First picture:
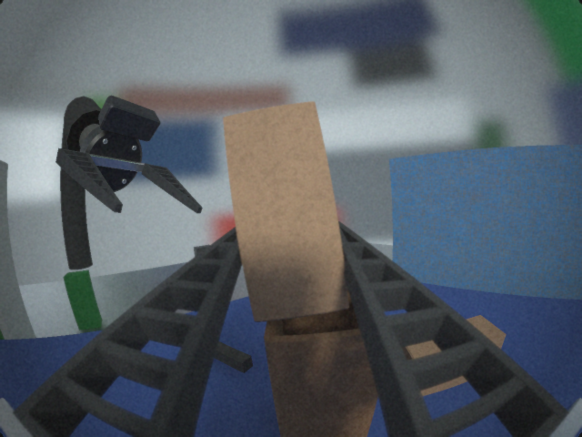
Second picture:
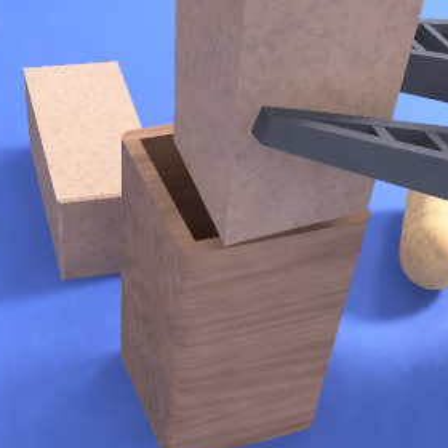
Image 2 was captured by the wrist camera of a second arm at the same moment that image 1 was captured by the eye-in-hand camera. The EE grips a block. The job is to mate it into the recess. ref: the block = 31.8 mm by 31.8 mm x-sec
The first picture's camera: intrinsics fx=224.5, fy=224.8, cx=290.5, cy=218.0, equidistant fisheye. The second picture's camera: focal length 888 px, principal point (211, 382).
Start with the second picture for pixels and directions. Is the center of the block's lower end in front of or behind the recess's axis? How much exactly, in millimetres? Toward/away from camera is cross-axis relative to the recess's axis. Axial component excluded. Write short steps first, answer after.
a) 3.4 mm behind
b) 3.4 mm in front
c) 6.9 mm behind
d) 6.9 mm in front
The second picture: leading end at (267, 177), recess at (242, 173)
The first picture: leading end at (300, 301), recess at (322, 308)
Let g be the gap along the axis, d the offset away from the second picture's camera, and s the offset to the right in the second picture
s ≈ 5.6 mm
In the second picture it looks -0.1 mm out along the axis: 0.8 g + 0.6 d - 0.01 s = -0.1
In the first picture it looks -8.4 mm across the axis (right is positive): 0.93 d - 0.36 s = -8.4
Solving: g = 5.1 mm, d = -6.9 mm
=> d
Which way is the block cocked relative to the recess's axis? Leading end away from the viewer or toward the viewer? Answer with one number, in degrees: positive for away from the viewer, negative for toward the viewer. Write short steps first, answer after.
Leading end at (267, 177)
30 mm back along its center line: (283, 58)
If it were straight, that would be at (288, 47)
The difference has a component of 10.2 px toward the viewer
At about 2.79 px/mm, that's 10.2 / 2.79 = 3.7 mm
Its top leans asin(3.7 / 30) = 7° that way, so its leading end points away from the viewer
=> 7
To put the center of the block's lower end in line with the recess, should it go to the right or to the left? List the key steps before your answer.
Leading end at (267, 177), recess at (242, 173)
Gap along the axis ≈ 5.0 mm
Pushed straight in, it lands at (264, 196)
Its miss has a component of 25.2 px to the right
Scale that way ≈ 4.52 px/mm
Offset = 25.2 / 4.52 = 5.6 mm
=> Left
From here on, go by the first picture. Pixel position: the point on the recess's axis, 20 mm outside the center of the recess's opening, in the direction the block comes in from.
(321, 262)
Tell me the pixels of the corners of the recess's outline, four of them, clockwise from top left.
(279, 294), (353, 288), (380, 324), (275, 335)
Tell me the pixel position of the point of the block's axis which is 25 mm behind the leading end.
(290, 239)
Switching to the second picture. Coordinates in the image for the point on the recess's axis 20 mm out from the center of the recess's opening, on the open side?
(253, 94)
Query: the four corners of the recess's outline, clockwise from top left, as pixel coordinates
(139, 138), (283, 116), (351, 210), (195, 241)
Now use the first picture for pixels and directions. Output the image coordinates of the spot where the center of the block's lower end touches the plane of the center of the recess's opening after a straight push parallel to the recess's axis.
(301, 312)
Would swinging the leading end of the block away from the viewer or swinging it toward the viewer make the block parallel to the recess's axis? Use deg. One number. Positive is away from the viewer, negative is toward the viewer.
4
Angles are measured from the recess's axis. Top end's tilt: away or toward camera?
away
